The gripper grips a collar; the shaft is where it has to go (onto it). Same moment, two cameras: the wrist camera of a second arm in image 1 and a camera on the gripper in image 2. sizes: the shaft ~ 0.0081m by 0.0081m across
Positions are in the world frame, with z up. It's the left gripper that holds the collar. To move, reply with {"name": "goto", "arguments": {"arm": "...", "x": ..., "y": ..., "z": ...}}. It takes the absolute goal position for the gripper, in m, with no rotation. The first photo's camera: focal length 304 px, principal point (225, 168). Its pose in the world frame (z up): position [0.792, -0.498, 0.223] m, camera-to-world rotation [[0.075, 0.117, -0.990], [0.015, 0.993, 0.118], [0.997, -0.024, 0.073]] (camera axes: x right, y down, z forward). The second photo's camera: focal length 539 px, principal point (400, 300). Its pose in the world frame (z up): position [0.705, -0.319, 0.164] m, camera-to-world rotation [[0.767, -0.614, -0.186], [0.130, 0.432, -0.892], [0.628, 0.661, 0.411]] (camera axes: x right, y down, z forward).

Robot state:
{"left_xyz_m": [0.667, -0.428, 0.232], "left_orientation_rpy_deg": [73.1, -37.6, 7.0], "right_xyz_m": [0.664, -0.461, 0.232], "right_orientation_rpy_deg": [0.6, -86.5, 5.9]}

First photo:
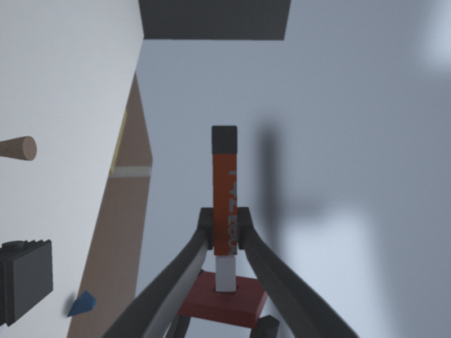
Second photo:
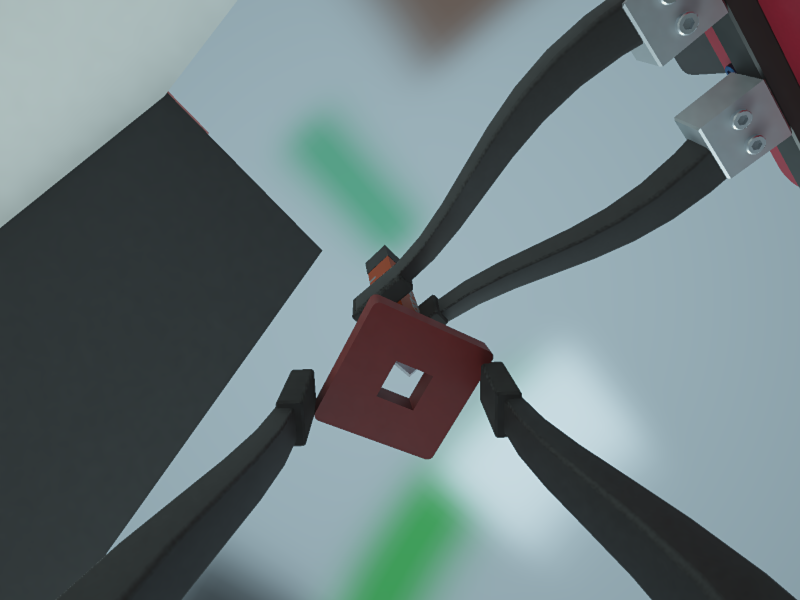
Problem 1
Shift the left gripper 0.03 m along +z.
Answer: {"name": "goto", "arguments": {"arm": "left", "x": 0.667, "y": -0.428, "z": 0.262}}
